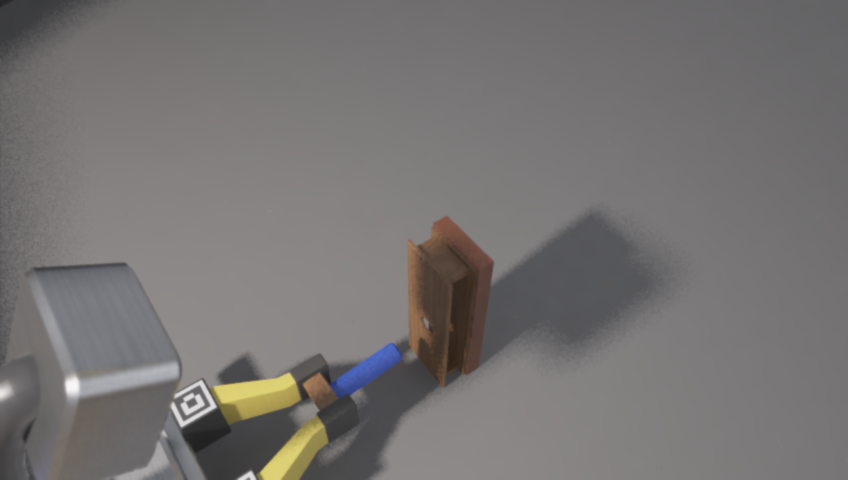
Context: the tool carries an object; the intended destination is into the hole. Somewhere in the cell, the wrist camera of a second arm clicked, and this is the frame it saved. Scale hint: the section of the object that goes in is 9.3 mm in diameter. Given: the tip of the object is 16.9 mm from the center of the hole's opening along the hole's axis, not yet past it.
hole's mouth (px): [427, 326]
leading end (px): [397, 349]
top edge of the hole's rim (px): [421, 317]
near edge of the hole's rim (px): [430, 324]
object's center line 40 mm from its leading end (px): [323, 401]
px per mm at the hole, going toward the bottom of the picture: 2.2
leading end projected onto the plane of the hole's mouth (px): [427, 331]
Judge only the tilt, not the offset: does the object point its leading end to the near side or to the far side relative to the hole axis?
near side
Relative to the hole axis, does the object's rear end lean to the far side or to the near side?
far side
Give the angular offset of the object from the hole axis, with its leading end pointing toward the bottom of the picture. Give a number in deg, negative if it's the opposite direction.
-3
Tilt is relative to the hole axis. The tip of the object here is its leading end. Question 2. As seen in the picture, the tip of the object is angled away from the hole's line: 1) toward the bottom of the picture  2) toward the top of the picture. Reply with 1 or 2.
2
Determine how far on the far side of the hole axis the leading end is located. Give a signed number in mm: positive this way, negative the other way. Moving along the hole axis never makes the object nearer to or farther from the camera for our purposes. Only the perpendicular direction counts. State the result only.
3.6
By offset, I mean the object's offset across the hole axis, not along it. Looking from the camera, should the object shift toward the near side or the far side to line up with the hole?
Near side
